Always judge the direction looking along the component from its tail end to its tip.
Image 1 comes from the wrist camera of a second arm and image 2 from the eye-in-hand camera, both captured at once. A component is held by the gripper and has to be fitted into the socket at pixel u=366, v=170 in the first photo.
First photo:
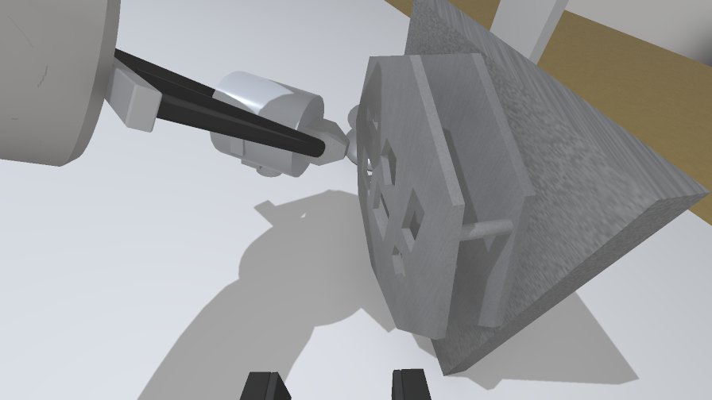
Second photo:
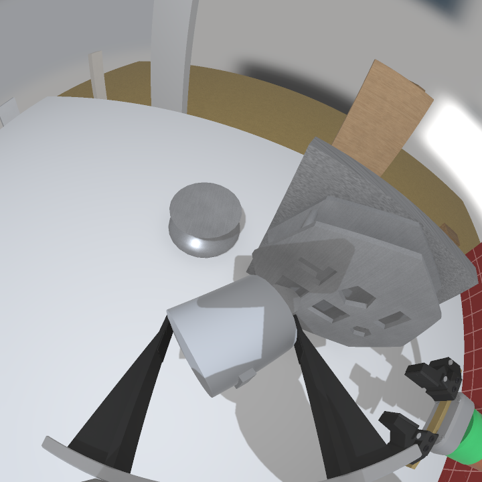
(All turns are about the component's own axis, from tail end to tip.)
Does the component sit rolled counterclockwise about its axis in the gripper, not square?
no
